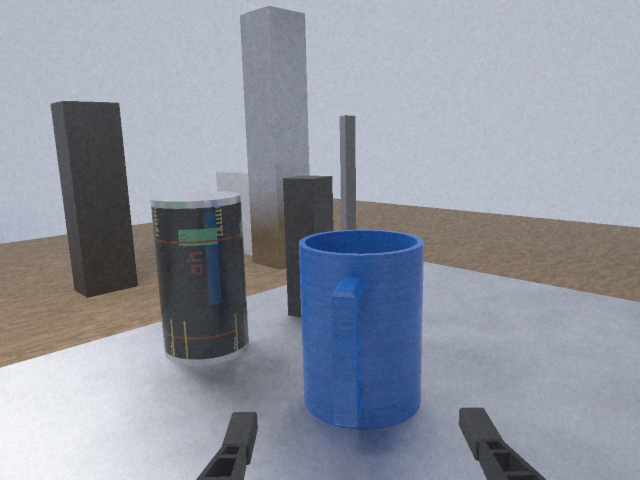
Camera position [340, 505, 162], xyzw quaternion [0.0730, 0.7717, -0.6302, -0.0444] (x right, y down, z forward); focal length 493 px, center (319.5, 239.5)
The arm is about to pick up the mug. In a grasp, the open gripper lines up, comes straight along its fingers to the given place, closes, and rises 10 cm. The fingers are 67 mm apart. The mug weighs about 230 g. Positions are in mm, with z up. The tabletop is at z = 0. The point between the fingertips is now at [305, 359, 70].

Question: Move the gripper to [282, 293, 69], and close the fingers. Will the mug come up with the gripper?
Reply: No.

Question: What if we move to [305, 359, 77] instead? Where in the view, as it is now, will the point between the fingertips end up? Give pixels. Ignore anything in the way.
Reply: [357, 399]

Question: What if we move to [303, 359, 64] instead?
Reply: [363, 434]

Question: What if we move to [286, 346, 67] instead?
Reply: [397, 400]

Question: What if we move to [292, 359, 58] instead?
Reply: [394, 445]

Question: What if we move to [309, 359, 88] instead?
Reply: [345, 371]

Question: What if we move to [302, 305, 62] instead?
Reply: [333, 367]
